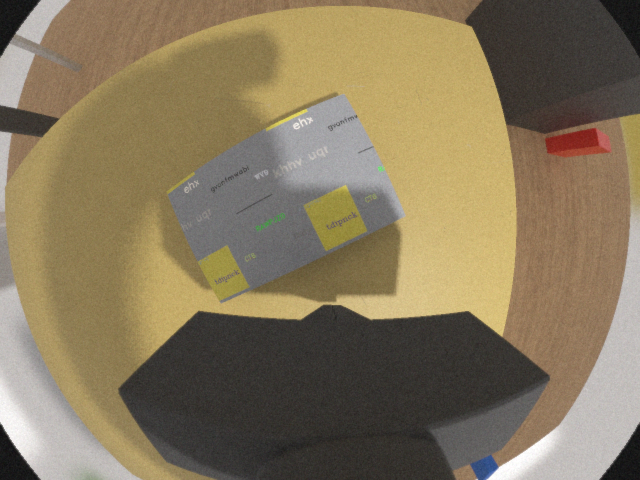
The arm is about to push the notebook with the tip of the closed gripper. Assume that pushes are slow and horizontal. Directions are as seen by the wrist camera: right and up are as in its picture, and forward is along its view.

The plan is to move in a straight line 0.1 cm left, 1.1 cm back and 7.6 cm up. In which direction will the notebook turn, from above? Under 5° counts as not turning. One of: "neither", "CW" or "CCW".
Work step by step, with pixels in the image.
The push goes from (331, 307) to (331, 192).
In the image, it goes mostly up.
The center of mass is at (277, 199).
The push's line passes right of the center of mass.
Pushing up, right of the center of mass, turns it counterclockwise.
Answer: CCW

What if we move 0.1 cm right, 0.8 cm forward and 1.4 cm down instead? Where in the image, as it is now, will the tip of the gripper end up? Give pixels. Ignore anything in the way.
(332, 322)

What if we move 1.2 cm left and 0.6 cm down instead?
(313, 315)

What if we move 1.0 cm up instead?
(331, 293)
